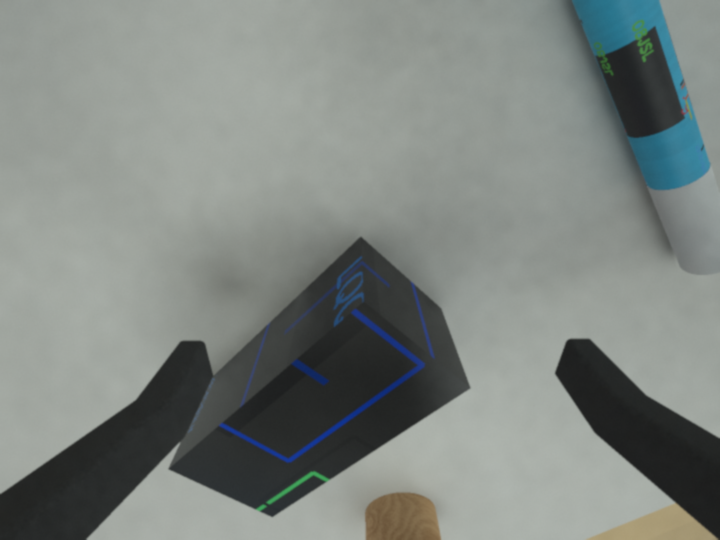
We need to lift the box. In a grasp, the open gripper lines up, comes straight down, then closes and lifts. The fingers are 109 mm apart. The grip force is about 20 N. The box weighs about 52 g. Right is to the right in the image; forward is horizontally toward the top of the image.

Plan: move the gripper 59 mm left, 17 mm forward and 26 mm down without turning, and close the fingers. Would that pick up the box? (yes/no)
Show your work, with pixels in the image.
Open fingertips: (53, 272) and (367, 271)
Their height above the table: 13 mm
Way in: a finger hits the box at (371, 340).
Answer: no
